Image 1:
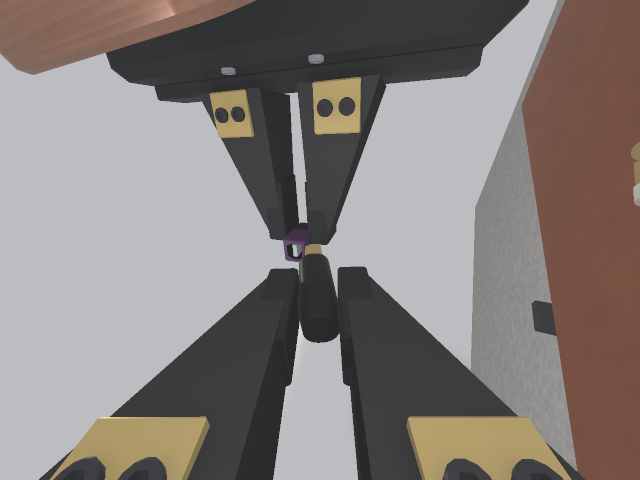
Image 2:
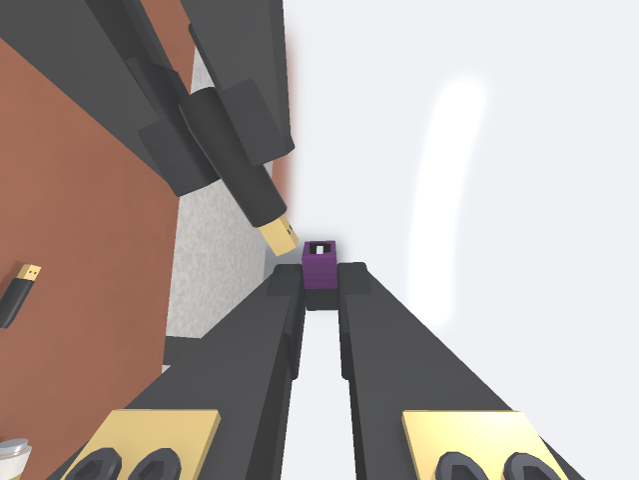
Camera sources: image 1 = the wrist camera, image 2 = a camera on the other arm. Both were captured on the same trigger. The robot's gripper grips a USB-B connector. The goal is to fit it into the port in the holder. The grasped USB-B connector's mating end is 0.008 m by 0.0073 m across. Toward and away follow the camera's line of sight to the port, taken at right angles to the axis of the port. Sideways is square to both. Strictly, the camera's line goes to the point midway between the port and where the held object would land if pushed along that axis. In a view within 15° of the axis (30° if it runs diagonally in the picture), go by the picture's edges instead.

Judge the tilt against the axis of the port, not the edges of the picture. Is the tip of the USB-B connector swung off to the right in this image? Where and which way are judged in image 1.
No.
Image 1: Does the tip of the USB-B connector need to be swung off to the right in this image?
Yes.
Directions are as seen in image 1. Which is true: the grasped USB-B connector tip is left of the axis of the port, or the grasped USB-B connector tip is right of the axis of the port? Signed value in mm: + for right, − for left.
6.9
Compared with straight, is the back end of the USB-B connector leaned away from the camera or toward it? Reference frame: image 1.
Toward the camera
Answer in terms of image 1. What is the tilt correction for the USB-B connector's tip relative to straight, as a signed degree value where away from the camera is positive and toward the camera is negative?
-15°
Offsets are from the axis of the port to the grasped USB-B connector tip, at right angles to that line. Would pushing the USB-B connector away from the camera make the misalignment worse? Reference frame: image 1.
No
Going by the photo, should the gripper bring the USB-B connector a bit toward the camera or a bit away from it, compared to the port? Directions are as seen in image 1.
A bit away from the camera, 8.3 mm.
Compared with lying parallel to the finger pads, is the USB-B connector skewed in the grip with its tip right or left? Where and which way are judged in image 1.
left
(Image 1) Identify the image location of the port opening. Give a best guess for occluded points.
(294, 251)
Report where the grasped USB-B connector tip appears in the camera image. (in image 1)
(312, 251)
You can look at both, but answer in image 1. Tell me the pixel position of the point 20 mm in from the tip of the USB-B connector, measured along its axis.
(315, 274)
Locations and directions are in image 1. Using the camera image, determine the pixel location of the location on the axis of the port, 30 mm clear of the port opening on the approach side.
(263, 287)
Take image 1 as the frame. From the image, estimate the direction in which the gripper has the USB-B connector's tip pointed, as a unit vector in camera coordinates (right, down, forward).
[-0.08, -0.42, 0.91]
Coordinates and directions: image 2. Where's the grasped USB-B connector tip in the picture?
(288, 247)
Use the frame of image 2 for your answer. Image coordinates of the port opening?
(319, 247)
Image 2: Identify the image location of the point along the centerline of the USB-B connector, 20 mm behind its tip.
(257, 195)
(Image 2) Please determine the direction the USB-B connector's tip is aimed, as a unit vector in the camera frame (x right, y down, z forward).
[0.43, 0.81, 0.39]
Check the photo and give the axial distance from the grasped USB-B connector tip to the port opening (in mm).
1.8
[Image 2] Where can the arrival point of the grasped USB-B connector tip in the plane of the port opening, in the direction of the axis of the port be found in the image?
(289, 252)
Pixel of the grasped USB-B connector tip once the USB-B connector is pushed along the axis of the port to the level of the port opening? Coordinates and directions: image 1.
(313, 249)
